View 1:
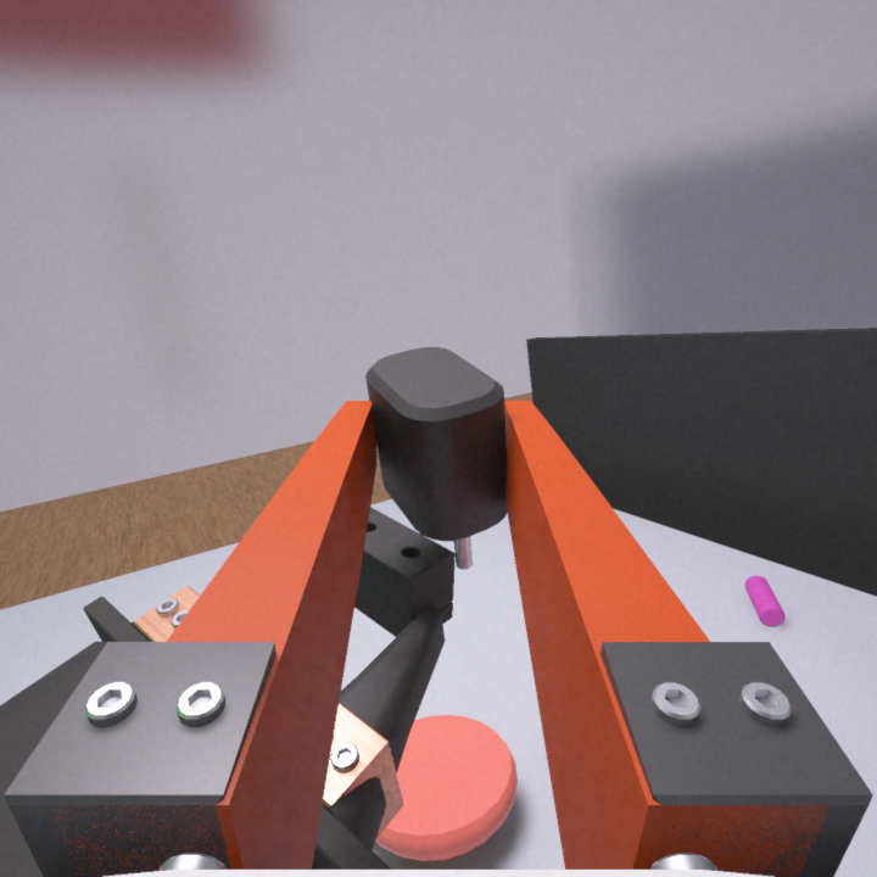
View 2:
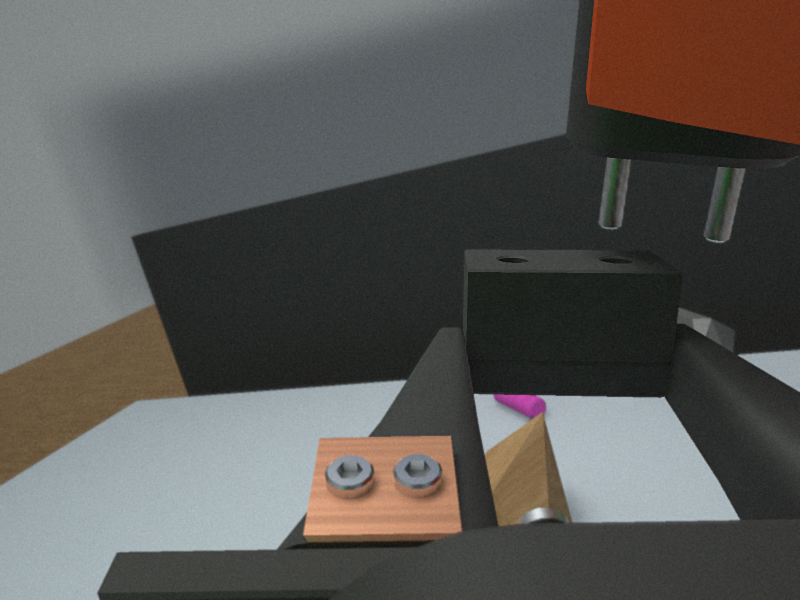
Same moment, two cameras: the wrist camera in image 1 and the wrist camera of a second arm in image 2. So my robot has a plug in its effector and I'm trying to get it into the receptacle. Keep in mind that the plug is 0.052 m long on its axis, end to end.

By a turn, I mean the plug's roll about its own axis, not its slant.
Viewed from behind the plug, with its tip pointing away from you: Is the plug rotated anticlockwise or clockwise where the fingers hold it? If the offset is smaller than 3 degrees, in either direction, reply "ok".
anticlockwise
